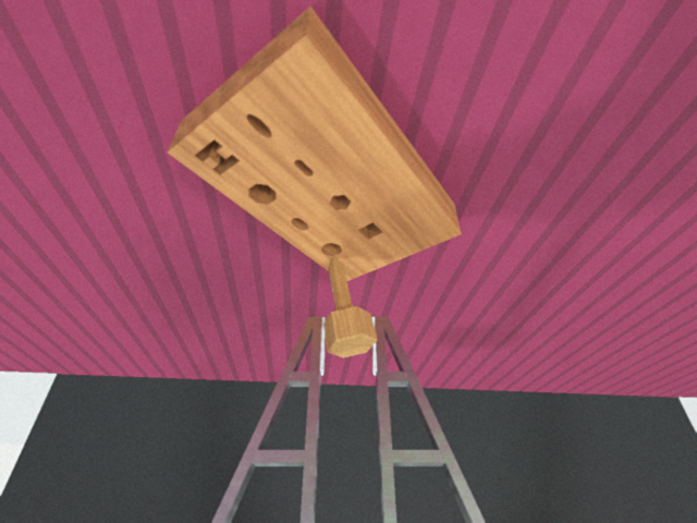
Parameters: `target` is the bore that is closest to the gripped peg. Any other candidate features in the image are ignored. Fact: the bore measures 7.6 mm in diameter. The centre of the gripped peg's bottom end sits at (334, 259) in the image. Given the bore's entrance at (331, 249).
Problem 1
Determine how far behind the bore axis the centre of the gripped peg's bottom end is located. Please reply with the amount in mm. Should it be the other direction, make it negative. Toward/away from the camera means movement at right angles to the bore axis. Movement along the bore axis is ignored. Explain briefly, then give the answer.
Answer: Tip at (334, 259), bore at (331, 249)
Gap along the axis ≈ 1.9 mm
Pushed straight in, it lands at (334, 255)
Its miss has a component of 5.9 px away from the viewer
Scale that way ≈ 1.65 px/mm
Offset = 5.9 / 1.65 = 3.6 mm
Final answer: +3.6
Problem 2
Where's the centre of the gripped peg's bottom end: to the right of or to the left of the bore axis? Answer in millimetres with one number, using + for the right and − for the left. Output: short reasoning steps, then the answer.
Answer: Tip at (334, 259), bore at (331, 249)
Gap along the axis ≈ 1.9 mm
Pushed straight in, it lands at (334, 255)
Its miss has a component of 3.1 px to the right
Scale that way ≈ 2.68 px/mm
Offset = 3.1 / 2.68 = 1.2 mm
Final answer: +1.2
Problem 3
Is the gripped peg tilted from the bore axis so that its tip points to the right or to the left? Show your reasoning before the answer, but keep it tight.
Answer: Tip at (334, 259)
30 mm back along its center line: (349, 331)
If it were straight, that would be at (332, 332)
The difference has a component of 16.9 px to the right
At about 3.04 px/mm, that's 16.9 / 3.04 = 5.6 mm
Its back end leans asin(5.6 / 30) = 11° that way, so its tip points to the left
Final answer: left
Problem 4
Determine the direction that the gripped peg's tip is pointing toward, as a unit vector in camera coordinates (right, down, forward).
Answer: [-0.19, -0.79, 0.59]
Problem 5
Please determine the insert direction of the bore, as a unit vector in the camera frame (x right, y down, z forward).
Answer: [0.00, -0.80, 0.60]
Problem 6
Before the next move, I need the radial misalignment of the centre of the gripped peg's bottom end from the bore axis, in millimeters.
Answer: 3.8 mm
